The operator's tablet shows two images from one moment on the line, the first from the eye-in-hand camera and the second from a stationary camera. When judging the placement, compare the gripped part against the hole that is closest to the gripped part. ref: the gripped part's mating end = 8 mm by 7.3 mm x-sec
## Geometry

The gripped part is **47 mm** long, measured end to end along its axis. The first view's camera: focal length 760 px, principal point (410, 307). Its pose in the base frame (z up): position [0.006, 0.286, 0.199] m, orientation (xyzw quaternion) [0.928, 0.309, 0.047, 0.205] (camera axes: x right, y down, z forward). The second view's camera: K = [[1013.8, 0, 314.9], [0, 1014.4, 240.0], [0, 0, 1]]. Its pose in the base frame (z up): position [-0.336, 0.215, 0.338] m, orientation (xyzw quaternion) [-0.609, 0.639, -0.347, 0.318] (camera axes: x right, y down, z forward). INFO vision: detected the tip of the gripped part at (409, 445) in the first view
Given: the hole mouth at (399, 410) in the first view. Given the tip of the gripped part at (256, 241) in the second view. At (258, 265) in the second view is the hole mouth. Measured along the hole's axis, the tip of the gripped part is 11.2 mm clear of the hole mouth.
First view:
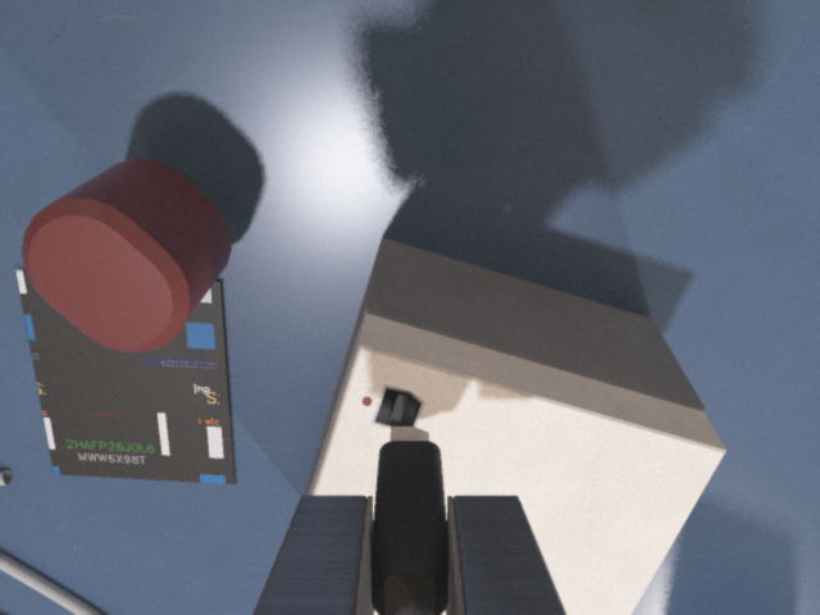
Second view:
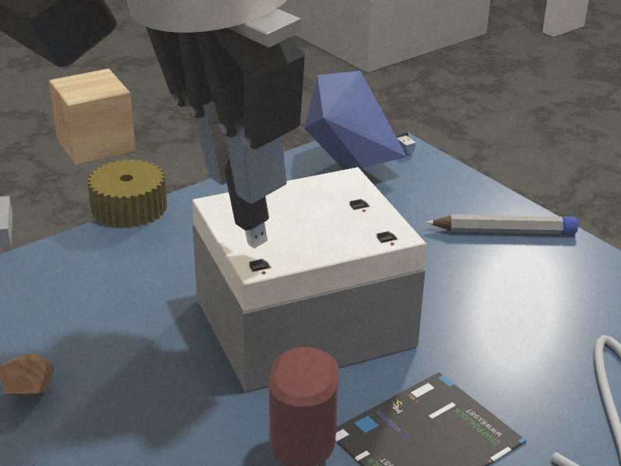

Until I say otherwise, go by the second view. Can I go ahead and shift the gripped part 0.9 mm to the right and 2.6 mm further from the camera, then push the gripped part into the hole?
Not yet. That move goes the wrong way. Tilt the gripped part's rear end 8 degrees to the right and 3 degrees further from the camera, pivoting on its tip. Roll it 17 degrees clockwise, as seen from its rear end. Shift the gripped part 0.9 mm to the right and 2.6 mm nearer to the camera. Then guide it straight in.
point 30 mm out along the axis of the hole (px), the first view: (389, 504)
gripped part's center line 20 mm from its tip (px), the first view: (409, 499)
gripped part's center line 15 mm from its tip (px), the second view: (251, 215)
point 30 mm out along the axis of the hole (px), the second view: (257, 210)
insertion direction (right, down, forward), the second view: [-0.02, 0.83, 0.56]
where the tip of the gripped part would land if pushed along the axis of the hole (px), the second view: (256, 261)
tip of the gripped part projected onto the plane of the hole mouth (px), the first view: (412, 413)
